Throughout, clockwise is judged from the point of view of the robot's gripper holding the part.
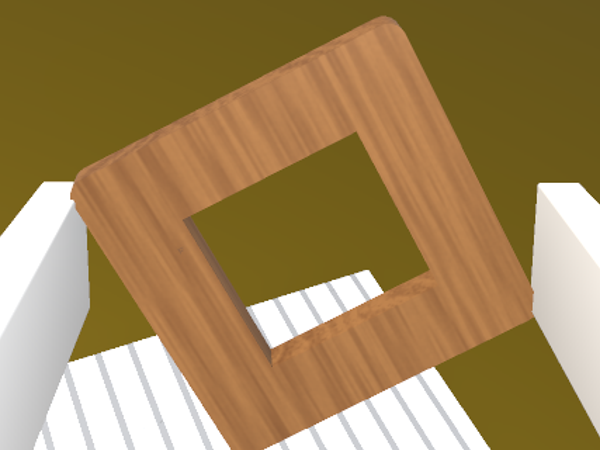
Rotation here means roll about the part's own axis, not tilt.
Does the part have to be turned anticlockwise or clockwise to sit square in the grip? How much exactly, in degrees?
clockwise, 28°
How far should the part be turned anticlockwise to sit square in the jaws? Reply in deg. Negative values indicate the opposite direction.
-28
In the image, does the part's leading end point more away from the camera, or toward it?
away
